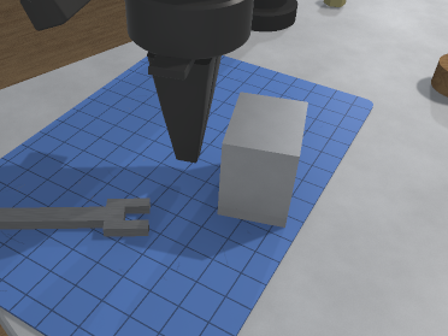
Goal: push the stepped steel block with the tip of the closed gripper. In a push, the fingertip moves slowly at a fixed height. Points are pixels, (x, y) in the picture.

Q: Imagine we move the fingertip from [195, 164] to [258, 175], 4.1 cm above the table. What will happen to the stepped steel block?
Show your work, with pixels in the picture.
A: In the picture, it goes mostly right.
The center of mass is at [263, 154]. Projected to the push's height, it's at [265, 142].
The push's line passes below the center of mass.
Pushing right, below the center of mass, turns it counterclockwise.
Answer: It slides, and turns counterclockwise by about 25° (seen from above).
